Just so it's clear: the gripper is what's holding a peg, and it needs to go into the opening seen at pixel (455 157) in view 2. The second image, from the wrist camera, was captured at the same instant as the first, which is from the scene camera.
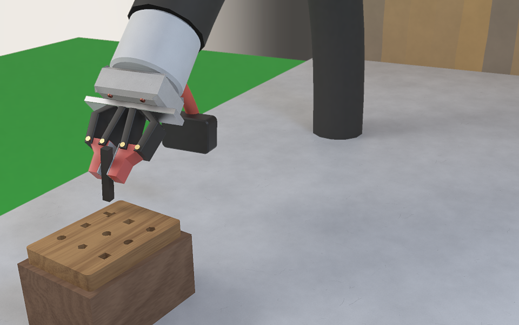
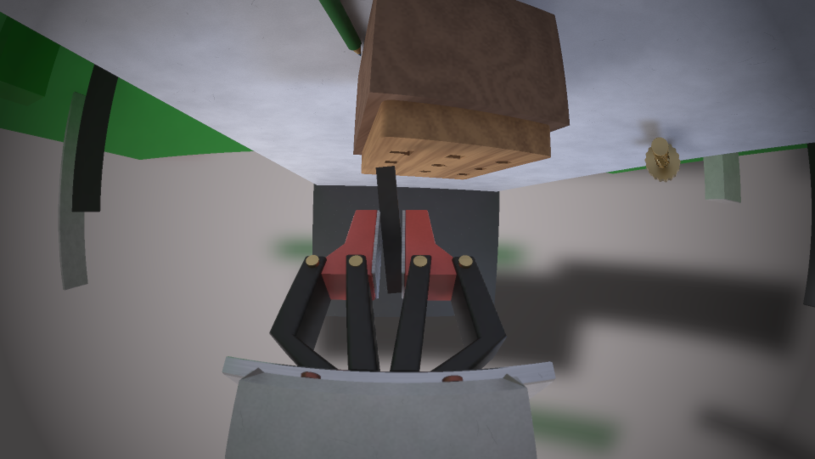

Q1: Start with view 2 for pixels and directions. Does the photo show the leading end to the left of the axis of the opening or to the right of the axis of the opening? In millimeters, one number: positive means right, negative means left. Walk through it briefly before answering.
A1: Leading end at [385, 167], opening at [455, 157]
Gap along the axis ≈ 8.6 mm
Pushed straight in, it lands at [386, 147]
Its miss has a component of 69.2 px left
Scale that way ≈ 2.29 px/mm
Offset = 69.2 / 2.29 = 30.2 mm
Answer: -30.2
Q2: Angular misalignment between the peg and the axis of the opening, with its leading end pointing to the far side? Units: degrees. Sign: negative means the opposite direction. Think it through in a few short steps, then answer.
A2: If it were straight, the peg would be seen about 81° from end-on
It's seen about 83° from end-on
Its back end leans 83 - 81 = 2° to the far side, so its leading end points to the near side
Answer: -2
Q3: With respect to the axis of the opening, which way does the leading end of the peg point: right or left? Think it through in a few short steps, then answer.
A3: Leading end at [385, 167]
50 mm back along its center line: [396, 287]
If it were straight, that would be at [383, 289]
The difference has a component of 13.3 px right
At about 2.38 px/mm, that's 13.3 / 2.38 = 5.6 mm
Its back end leans asin(5.6 / 50) = 6° that way, so its leading end points left
Answer: Left
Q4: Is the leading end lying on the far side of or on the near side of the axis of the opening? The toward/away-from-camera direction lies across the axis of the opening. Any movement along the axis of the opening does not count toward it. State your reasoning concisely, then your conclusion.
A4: View 2: leading end at [385, 167], opening at [455, 157]
View 1: leading end at [108, 199], opening at [128, 221]
Let g be the gap along the axis, d the offset away from view 2's camera, and s the offset to the right in view 2
s ≈ -30.2 mm
In view 2 it looks 4.4 mm out along the axis: 0.98 g + 0.19 d + 0.02 s = 4.4
In view 1 it looks 21.8 mm out along the axis: 0.89 g - 0.38 d - 0.25 s = 21.8
Solving: g = 8.5 mm, d = -17.6 mm
Answer: Near side
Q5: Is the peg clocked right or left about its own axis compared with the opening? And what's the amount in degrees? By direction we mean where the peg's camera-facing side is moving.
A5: Left, 13°
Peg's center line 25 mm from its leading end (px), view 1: [107, 174]
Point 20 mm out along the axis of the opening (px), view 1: [126, 200]
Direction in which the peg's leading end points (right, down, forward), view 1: [-0.08, 0.89, 0.46]
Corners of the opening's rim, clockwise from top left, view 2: [444, 157], [450, 154], [466, 156], [459, 159]
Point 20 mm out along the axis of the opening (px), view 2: [454, 199]
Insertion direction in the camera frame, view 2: [0.03, -1.00, -0.05]
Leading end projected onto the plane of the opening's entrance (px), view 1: [109, 207]
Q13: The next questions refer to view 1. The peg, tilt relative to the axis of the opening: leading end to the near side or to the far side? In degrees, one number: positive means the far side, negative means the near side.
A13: 6
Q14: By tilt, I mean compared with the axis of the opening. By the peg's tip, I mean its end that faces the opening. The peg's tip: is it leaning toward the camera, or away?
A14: away
